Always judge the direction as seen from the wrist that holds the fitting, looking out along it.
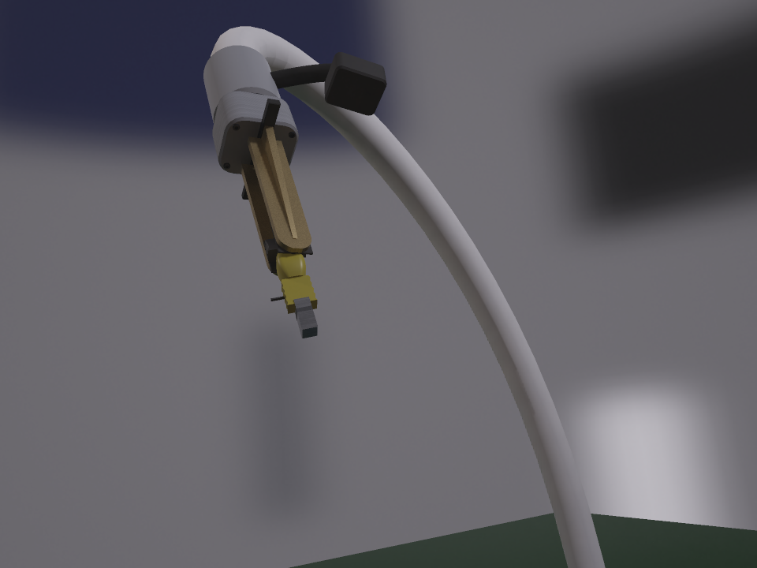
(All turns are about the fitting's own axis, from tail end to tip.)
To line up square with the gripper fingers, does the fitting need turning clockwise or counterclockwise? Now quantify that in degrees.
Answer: Counterclockwise, 16°
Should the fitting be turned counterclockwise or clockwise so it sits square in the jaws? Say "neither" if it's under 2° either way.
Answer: Counterclockwise
